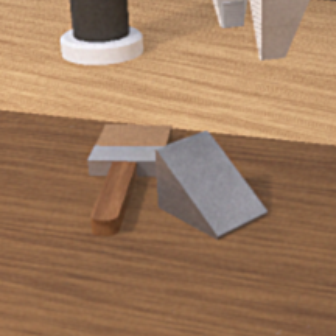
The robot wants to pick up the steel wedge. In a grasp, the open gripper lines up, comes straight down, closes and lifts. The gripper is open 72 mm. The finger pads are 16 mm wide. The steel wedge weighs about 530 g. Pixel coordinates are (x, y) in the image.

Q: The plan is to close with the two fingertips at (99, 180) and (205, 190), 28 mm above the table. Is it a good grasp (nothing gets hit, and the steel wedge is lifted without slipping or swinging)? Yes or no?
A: No
